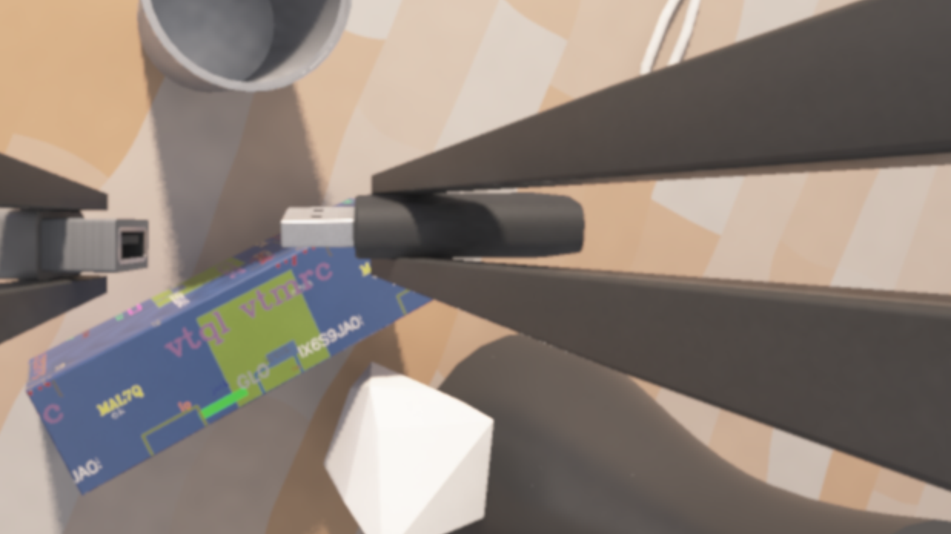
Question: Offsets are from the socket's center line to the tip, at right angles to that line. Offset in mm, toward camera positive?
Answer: -1 mm

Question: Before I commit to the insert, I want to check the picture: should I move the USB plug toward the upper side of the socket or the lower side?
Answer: Move it toward the lower side in the picture.

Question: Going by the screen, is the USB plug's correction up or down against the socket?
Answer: The correction is down on the screen.

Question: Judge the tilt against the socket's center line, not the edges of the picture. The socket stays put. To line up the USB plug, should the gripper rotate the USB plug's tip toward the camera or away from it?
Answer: Rotate the tip 3° away from the camera.
